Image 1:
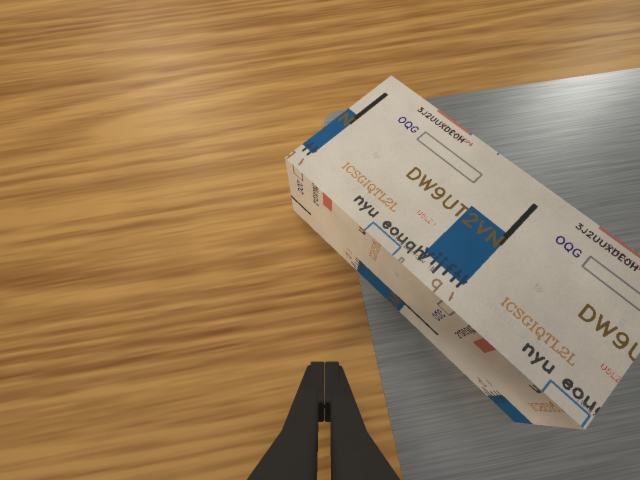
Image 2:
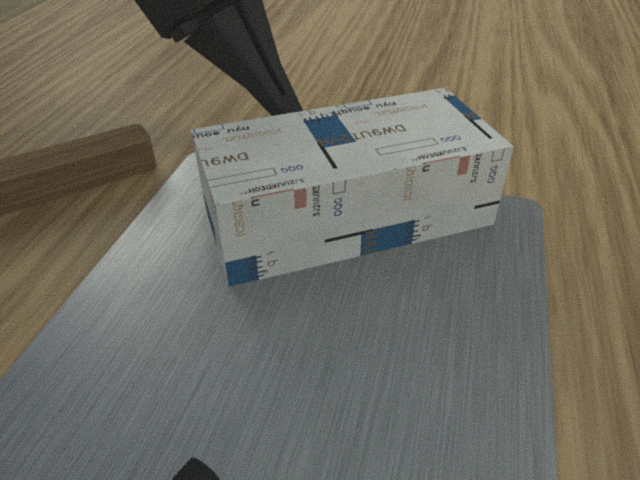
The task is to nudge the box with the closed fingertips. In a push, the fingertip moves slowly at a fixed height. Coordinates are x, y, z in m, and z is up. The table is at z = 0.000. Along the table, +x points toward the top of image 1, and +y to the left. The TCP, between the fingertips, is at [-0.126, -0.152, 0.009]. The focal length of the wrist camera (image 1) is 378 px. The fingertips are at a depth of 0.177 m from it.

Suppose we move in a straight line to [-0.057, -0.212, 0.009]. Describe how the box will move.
It slides, and turns clockwise by about 10° (seen from above).

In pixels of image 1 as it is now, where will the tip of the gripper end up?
[435, 235]

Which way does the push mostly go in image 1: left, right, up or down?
up

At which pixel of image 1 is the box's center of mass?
[450, 241]

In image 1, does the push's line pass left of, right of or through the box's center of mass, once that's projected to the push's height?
Left of it
